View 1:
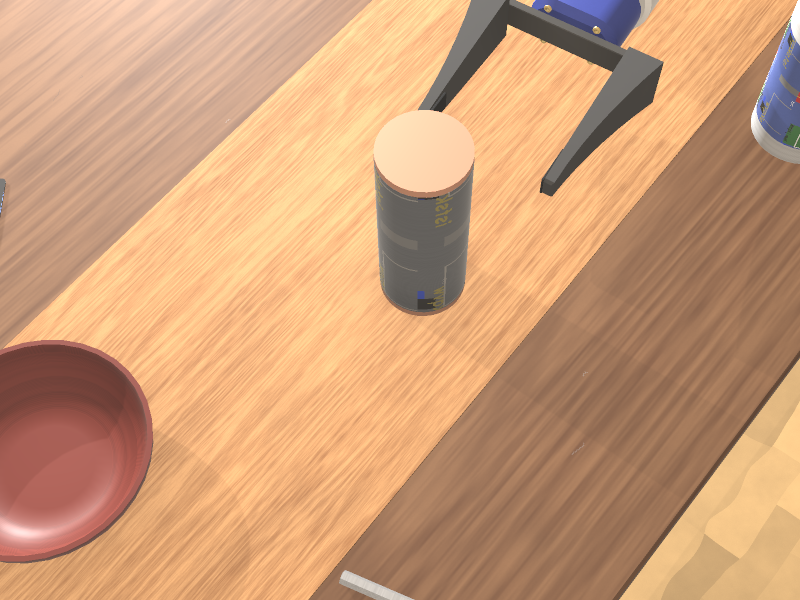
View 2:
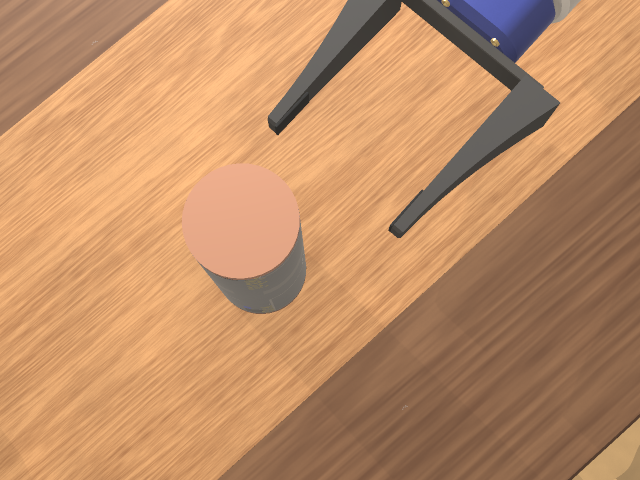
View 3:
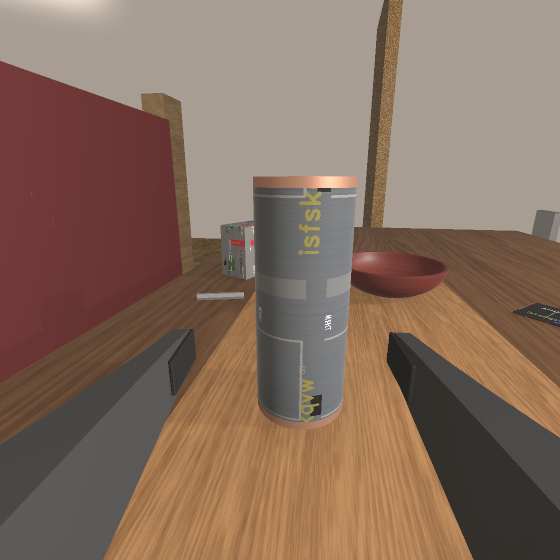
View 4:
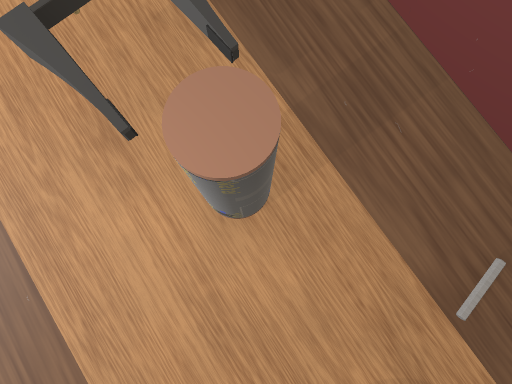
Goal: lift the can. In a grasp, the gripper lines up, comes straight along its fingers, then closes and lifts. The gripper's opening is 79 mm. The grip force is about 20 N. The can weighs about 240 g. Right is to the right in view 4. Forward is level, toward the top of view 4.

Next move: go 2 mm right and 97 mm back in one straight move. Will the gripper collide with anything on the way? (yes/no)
yes
